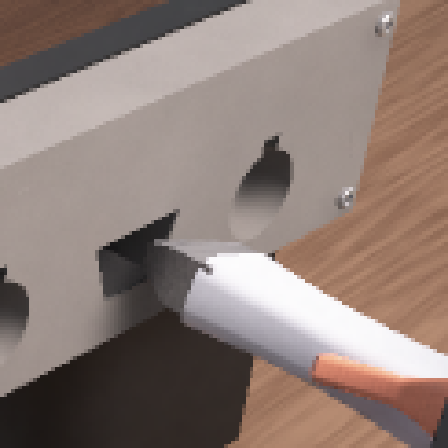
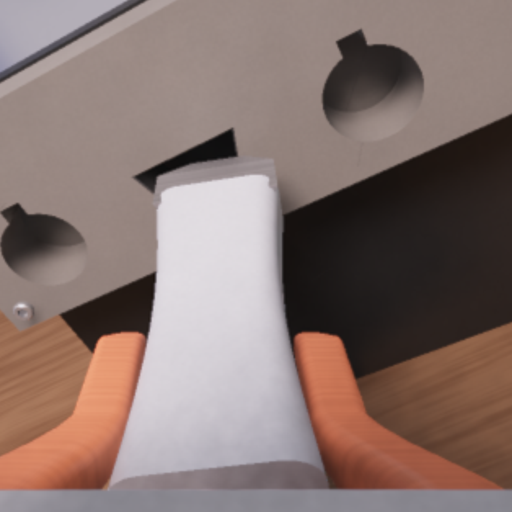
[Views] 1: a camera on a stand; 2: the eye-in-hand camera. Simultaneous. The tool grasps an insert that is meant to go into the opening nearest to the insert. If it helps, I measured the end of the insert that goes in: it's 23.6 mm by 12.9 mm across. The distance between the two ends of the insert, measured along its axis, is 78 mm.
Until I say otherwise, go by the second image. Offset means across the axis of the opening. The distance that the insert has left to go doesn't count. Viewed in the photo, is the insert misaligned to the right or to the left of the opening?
Right
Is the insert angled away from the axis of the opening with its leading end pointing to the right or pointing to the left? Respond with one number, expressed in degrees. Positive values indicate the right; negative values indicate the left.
1
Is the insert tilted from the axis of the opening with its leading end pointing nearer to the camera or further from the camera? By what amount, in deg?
Nearer, 1 deg
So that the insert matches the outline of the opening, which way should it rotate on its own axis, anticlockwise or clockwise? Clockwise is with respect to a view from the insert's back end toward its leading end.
Anticlockwise
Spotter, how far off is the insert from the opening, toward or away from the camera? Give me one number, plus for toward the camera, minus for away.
+2.5 mm
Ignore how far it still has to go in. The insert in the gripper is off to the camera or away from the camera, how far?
To the camera, 2.5 mm.
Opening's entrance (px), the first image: x=134, y=259
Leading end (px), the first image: x=160, y=254
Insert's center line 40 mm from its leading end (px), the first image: x=313, y=337
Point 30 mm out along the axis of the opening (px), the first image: x=249, y=318
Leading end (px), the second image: x=220, y=172
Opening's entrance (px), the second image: x=197, y=178
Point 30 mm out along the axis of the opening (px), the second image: x=194, y=255
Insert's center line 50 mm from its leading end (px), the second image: x=220, y=332
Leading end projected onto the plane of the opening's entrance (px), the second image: x=220, y=168
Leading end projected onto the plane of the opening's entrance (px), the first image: x=152, y=250
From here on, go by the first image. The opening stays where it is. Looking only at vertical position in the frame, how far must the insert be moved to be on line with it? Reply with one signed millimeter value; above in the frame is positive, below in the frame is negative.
-3.2 mm
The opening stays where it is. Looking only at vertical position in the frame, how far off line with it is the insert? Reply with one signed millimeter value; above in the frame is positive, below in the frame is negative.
+3.2 mm
